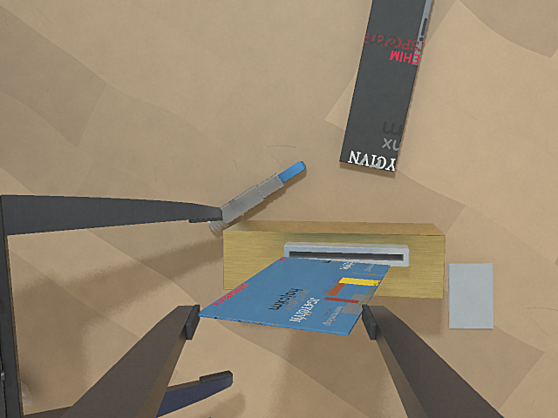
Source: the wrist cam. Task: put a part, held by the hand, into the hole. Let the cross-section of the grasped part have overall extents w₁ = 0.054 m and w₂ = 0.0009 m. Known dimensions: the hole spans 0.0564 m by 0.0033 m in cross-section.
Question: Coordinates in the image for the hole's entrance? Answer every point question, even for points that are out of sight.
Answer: (344, 256)
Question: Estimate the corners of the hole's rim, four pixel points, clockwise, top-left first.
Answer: (288, 251), (403, 254), (403, 261), (288, 257)
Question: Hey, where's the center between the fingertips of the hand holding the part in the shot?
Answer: (280, 311)
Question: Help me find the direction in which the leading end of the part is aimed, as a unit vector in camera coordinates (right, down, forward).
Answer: [0.36, -0.16, 0.92]
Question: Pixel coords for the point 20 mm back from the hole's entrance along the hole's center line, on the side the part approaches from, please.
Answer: (343, 264)
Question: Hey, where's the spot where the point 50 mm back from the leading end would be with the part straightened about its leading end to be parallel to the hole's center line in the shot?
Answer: (326, 287)
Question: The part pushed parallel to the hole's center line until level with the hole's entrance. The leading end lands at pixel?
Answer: (334, 259)
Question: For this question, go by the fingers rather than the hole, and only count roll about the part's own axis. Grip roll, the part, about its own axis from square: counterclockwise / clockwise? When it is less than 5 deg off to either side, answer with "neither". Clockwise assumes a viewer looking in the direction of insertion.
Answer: neither
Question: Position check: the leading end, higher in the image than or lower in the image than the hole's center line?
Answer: Lower
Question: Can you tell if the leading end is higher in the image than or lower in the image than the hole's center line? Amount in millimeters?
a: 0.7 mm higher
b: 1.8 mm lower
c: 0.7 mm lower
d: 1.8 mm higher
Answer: b
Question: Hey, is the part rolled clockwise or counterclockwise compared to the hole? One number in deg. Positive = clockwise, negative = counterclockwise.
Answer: 0.0
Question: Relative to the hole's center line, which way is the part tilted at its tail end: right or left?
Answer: Left
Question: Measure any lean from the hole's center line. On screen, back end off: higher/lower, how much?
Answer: Lower, 2.7°
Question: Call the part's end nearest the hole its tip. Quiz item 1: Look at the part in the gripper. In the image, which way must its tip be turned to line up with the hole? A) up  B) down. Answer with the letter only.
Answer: B
